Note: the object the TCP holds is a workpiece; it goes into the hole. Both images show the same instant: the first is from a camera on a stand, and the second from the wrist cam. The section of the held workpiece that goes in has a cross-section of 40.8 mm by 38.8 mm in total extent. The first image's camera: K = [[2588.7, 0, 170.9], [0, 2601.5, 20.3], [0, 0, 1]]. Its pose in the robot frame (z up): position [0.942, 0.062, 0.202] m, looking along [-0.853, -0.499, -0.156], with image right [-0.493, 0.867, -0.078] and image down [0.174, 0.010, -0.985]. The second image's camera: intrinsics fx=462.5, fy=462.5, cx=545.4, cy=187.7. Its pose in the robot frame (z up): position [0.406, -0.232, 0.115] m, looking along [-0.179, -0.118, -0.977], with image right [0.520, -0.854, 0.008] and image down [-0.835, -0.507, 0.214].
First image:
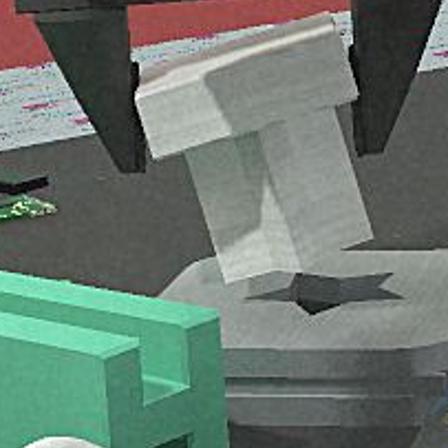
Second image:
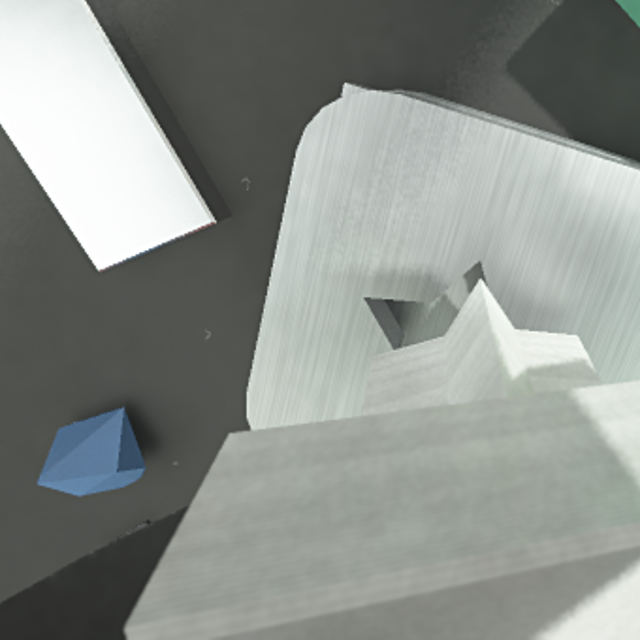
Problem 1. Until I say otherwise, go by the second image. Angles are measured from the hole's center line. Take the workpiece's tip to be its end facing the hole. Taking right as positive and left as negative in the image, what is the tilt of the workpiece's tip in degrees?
-13°
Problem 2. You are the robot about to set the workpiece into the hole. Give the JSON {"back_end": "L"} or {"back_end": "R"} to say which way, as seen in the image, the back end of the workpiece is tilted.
{"back_end": "R"}
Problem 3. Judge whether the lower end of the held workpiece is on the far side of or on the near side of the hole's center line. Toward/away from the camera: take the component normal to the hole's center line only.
Near side
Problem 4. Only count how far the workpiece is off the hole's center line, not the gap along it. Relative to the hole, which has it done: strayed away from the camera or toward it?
toward
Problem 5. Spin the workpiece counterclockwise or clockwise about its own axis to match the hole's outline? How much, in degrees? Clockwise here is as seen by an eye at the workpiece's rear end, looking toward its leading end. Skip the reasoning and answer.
16 deg clockwise
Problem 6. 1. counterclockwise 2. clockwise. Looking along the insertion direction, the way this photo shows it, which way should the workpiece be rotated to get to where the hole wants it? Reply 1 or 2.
2
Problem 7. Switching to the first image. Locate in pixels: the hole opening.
[330, 291]
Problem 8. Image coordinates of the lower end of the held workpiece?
[298, 255]
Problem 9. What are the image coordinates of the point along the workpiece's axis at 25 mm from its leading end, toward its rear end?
[271, 166]
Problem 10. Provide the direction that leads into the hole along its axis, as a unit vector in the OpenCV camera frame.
[0.08, 0.98, 0.16]
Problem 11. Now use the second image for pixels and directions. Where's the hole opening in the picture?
[452, 352]
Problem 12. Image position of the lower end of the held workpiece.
[480, 373]
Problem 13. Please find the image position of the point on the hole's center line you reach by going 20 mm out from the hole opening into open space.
[431, 412]
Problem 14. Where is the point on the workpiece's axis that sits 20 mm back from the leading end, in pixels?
[492, 452]
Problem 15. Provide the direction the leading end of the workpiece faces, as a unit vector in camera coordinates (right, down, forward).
[-0.23, -0.27, 0.94]
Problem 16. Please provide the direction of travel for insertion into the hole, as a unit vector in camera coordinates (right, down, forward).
[-0.01, -0.21, 0.98]
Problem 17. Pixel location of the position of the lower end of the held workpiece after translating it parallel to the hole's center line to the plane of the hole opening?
[486, 344]
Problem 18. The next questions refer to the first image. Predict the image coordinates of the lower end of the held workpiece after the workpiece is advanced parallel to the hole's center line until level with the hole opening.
[301, 295]
